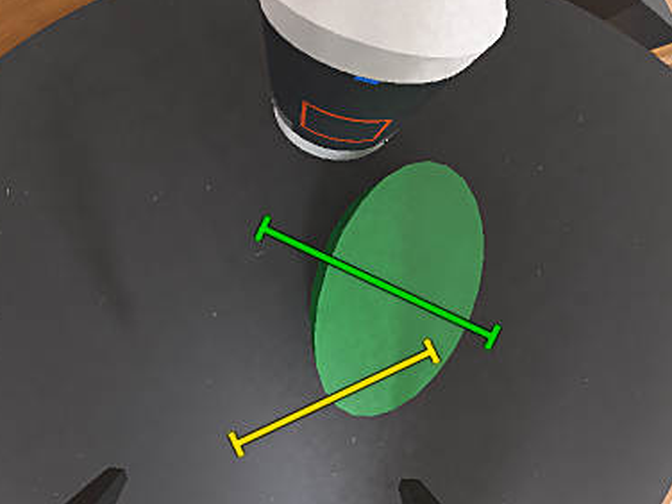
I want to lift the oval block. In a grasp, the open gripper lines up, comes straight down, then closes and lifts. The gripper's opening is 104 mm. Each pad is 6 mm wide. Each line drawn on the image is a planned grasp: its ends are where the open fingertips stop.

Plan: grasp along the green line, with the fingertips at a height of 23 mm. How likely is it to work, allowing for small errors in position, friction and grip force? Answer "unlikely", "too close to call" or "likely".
likely
